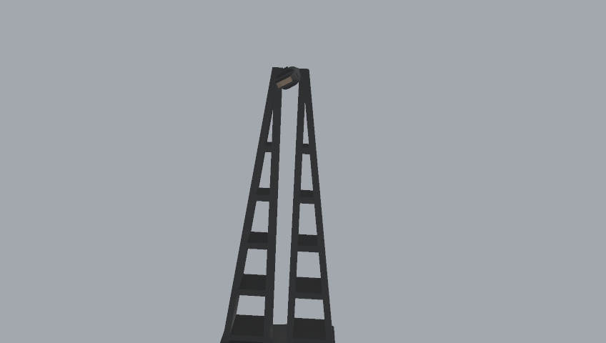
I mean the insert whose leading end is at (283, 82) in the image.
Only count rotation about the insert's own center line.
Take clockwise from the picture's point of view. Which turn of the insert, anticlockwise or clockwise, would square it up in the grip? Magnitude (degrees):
29 degrees clockwise

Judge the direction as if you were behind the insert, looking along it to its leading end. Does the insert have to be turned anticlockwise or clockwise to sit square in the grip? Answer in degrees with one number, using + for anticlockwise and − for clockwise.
29

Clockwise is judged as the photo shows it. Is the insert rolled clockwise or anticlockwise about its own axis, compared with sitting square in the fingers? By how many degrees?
29 degrees anticlockwise

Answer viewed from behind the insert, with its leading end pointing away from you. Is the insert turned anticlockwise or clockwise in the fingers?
Clockwise
